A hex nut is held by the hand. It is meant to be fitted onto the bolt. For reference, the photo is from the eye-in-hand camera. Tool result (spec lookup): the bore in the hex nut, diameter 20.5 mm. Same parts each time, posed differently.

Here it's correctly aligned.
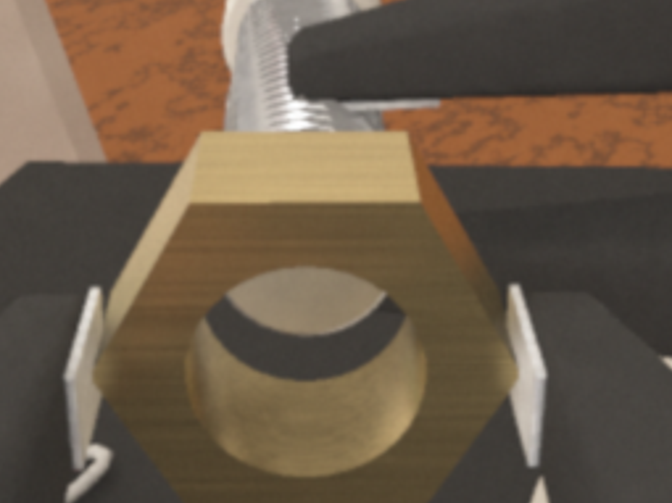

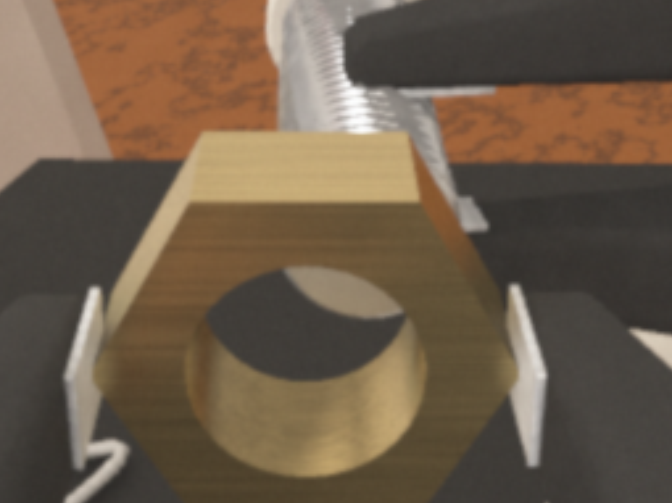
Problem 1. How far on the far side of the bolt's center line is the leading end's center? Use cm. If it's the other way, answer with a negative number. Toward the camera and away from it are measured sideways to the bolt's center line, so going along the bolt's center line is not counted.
0.02
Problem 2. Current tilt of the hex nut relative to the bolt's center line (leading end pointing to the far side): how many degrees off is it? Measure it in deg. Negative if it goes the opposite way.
0
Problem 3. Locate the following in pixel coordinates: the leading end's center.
(306, 289)
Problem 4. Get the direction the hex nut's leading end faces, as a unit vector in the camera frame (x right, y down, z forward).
[-0.01, -0.46, 0.89]
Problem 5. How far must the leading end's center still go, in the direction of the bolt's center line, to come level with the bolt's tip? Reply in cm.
1.09 cm

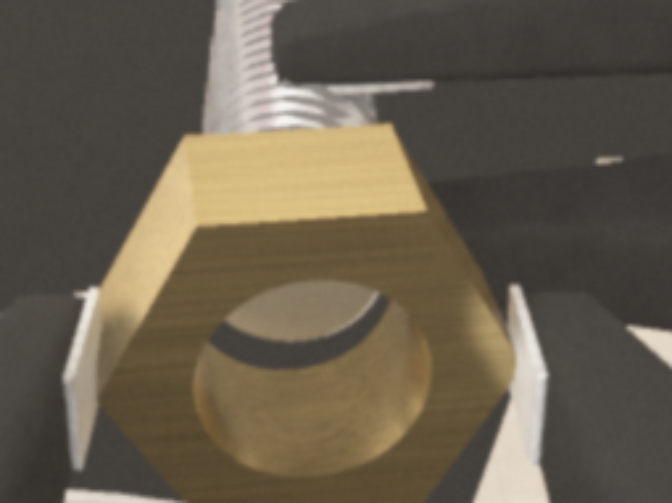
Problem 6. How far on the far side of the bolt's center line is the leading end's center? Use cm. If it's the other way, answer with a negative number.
0.00
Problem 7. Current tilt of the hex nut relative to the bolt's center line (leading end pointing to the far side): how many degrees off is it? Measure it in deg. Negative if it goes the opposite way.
3
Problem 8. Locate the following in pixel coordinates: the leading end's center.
(290, 282)
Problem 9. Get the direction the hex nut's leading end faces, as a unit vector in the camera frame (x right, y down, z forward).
[-0.14, -0.54, 0.83]
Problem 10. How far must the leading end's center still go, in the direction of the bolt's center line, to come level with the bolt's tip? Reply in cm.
0.29 cm

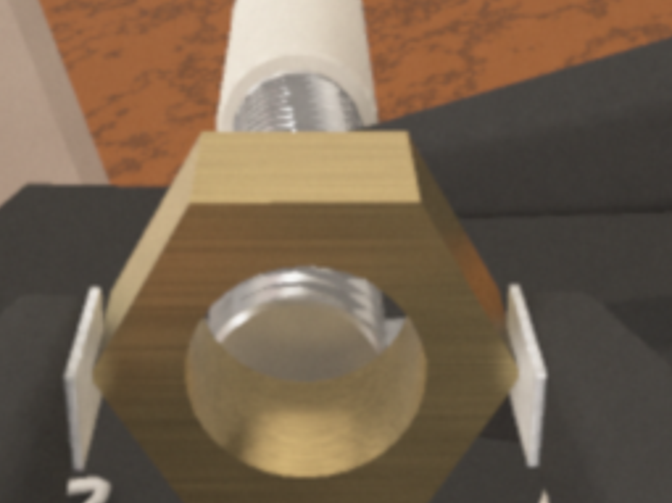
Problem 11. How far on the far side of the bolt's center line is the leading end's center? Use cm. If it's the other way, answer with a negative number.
-1.29
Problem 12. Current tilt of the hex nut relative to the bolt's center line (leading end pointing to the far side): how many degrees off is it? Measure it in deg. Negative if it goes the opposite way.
0
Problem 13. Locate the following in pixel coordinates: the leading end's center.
(305, 289)
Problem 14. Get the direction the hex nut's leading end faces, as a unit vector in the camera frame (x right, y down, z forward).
[-0.01, -0.47, 0.88]
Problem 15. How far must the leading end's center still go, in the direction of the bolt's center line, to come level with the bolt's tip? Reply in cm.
0.41 cm

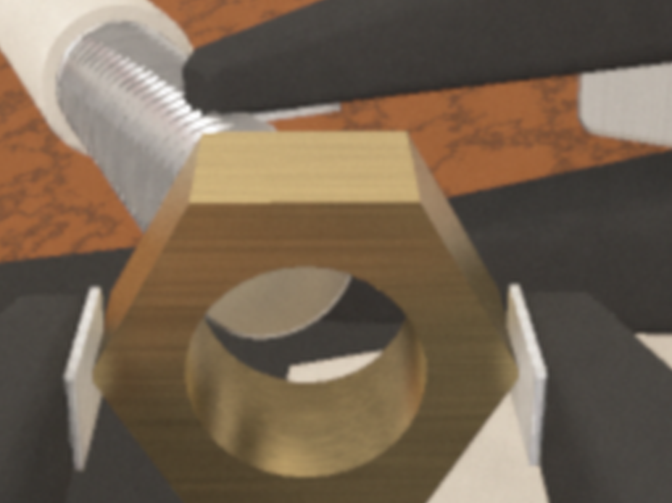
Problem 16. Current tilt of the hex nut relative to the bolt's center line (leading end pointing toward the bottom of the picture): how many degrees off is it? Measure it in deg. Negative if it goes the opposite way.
-4
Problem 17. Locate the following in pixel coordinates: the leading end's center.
(305, 289)
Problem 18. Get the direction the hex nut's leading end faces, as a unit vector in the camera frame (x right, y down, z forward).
[-0.01, -0.47, 0.88]
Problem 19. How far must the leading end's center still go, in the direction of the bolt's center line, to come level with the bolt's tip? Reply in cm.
1.04 cm

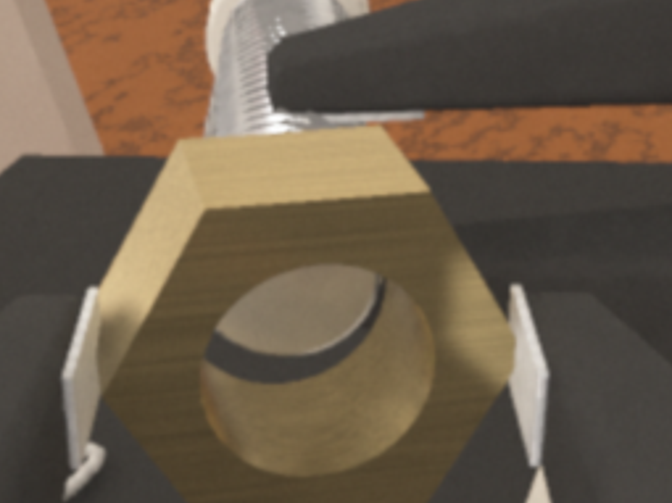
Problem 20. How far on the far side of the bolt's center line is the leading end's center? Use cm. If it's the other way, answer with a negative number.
0.01
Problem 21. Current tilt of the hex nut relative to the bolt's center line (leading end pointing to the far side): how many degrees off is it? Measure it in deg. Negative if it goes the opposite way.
1
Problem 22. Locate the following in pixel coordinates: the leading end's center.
(282, 290)
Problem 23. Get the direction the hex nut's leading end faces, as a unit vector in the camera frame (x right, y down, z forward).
[-0.21, -0.45, 0.87]
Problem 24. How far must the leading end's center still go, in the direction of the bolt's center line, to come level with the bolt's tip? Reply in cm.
0.37 cm

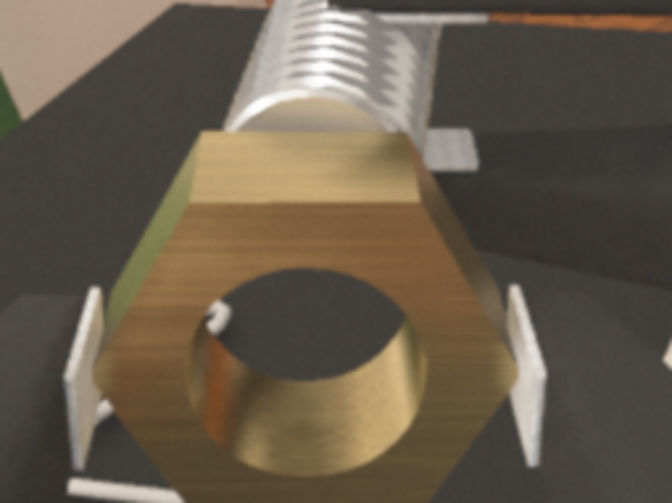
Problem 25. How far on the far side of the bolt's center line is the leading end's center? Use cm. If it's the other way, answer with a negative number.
0.95
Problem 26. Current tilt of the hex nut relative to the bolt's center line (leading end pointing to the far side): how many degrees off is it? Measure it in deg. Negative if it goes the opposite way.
8
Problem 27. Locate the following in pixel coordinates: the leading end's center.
(305, 289)
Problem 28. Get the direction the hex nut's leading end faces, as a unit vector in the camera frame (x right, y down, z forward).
[-0.01, -0.47, 0.88]
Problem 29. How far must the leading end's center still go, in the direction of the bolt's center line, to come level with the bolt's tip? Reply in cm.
0.31 cm

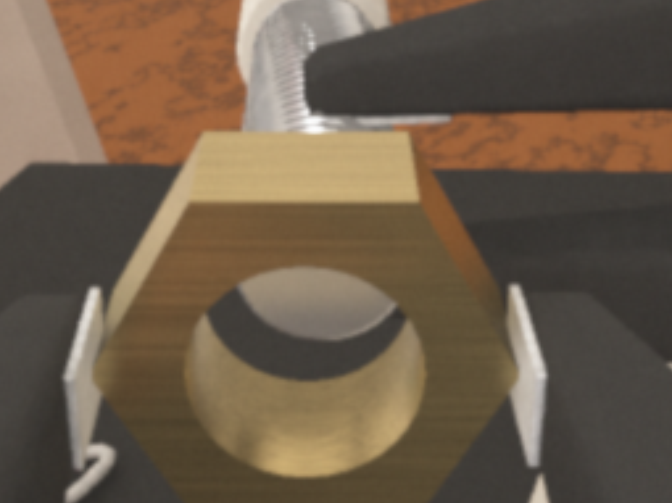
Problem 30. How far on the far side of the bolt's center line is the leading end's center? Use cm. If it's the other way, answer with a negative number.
-0.39
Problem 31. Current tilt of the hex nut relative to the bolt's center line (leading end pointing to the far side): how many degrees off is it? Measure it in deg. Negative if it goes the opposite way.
0
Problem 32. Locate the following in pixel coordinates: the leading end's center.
(307, 289)
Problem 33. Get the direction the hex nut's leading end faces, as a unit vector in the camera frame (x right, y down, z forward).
[0.00, -0.47, 0.89]
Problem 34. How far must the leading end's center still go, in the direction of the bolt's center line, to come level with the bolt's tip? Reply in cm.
1.44 cm
